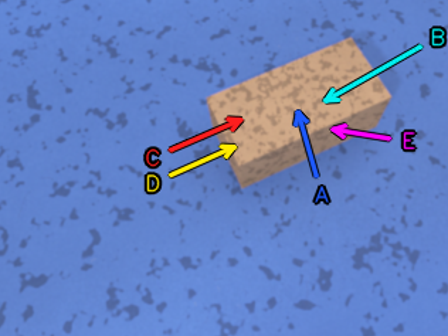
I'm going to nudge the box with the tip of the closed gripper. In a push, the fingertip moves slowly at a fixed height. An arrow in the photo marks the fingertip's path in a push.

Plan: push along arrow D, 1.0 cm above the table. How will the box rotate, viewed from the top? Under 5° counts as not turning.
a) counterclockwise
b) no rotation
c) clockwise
b
